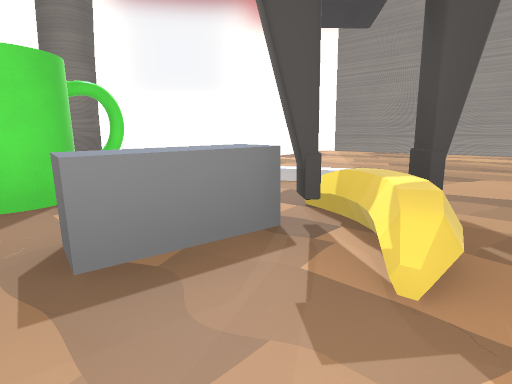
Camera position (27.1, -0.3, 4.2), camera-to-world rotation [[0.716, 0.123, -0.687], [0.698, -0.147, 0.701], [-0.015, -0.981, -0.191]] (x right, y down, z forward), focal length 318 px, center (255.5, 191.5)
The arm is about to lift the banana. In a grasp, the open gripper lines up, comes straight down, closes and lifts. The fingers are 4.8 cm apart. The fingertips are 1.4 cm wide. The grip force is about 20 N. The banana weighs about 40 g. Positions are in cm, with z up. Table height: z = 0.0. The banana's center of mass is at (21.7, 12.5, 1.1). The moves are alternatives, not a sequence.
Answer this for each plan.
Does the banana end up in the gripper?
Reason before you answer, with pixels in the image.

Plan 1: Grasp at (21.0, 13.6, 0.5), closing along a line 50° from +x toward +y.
Open fingertips: (321, 214) and (421, 210)
Their height above the table: 0.5 cm
Way in: clear.
The fingers overlap it by 1.9 cm from their tips.
Width at the pads: 2.9 cm
Once gripped, the pads press on it about 5° from head-on.
Weight: about 40 g
Center of mass: (378, 205), 1.4 cm horizontally from the middle of where it's gripped
The pads can hold that.
Answer: Yes.

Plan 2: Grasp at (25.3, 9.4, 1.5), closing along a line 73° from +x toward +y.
Open fingertips: (404, 251) and (508, 220)
Their height above the table: 1.5 cm
Way in: clear.
The fingers overlap it by 0.5 cm from their tips.
They meet a corner or a slope.
That's too steep for friction to hold.
Answer: No.

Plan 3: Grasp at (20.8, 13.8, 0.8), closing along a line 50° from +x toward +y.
Open fingertips: (320, 205) and (419, 202)
Their height above the table: 0.8 cm
Way in: clear.
The fingers overlap it by 1.6 cm from their tips.
Width at the pads: 2.9 cm
Once gripped, the pads press on it about 5° from head-on.
Weight: about 40 g
Center of mass: (378, 205), 1.6 cm horizontally from the middle of where it's gripped
The pads can hold that.
Answer: Yes.

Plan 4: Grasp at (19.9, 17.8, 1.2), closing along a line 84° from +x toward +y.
Open fingertips: (364, 188) and (407, 178)
Their height above the table: 1.2 cm
Way in: a finger hits the banana at (373, 169).
Answer: No.

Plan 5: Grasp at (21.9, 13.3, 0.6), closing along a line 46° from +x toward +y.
Open fingertips: (335, 215) and (444, 213)
Their height above the table: 0.6 cm
Way in: clear.
The fingers overlap it by 1.8 cm from their tips.
Width at the pads: 2.8 cm
Once gripped, the pads press on it head-on.
Weight: about 40 g
Center of mass: (378, 205), 0.5 cm horizontally from the middle of where it's gripped
The pads can hold that.
Answer: Yes.
